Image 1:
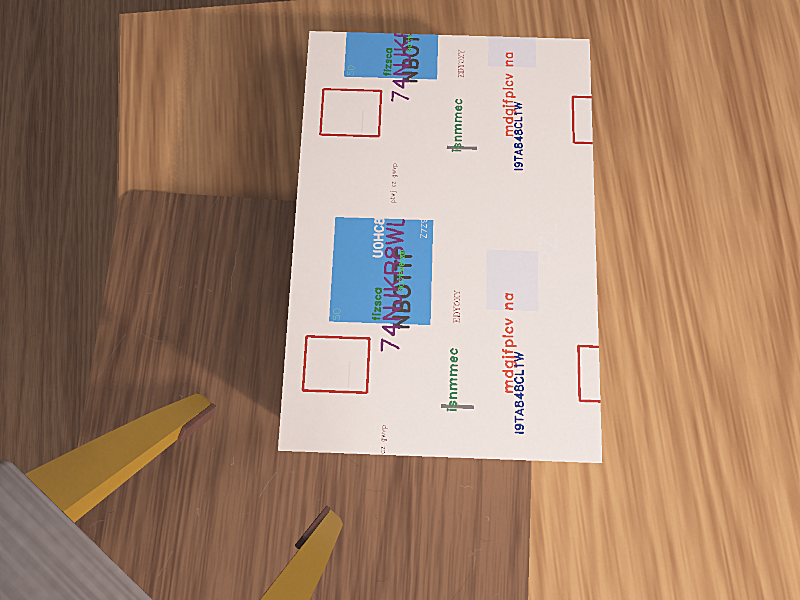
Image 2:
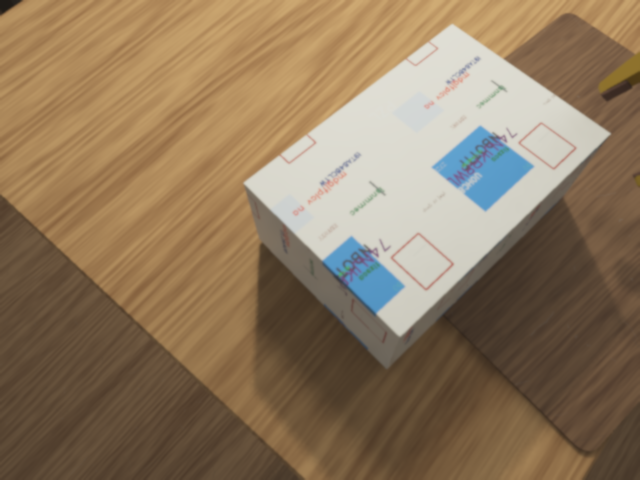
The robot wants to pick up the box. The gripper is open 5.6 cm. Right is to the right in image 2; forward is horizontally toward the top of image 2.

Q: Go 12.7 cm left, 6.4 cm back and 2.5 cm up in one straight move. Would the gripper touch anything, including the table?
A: Yes
